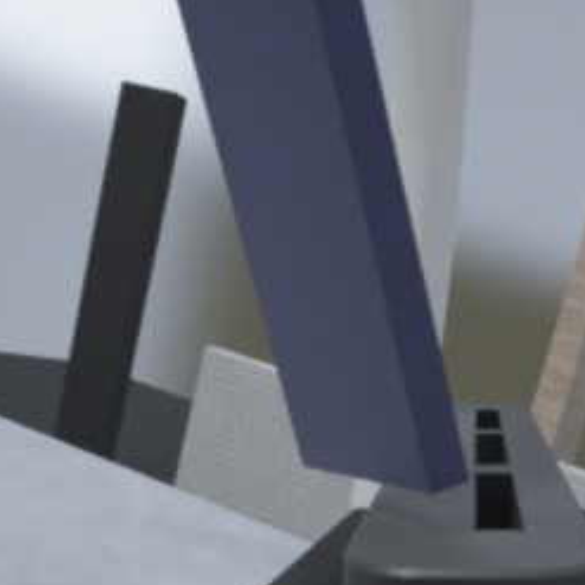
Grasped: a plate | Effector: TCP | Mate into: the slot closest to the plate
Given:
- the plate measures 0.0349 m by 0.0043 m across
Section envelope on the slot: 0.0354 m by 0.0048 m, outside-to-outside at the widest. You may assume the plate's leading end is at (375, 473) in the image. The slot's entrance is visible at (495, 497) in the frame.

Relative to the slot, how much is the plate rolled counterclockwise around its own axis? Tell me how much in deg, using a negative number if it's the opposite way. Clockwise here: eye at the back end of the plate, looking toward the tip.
30

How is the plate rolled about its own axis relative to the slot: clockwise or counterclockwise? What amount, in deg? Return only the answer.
30° counterclockwise

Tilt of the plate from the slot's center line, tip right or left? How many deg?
13° right

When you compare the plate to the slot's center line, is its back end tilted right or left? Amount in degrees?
13° left

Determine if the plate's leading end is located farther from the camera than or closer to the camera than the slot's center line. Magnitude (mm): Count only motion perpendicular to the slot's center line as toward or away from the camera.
3.2 mm closer

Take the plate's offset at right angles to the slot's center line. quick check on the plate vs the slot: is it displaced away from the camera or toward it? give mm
toward the camera, 3.2 mm

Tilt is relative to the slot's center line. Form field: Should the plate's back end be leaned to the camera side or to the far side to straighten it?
The back end should be leaned 2° to the far side.

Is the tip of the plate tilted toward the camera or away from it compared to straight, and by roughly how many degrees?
Away from the camera, 2°
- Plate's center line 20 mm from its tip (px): (328, 286)
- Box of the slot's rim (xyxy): [474, 471, 524, 531]
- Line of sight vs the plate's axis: 79°
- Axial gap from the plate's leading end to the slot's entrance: 3.1 mm
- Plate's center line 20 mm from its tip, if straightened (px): (372, 281)
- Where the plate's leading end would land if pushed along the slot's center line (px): (376, 502)
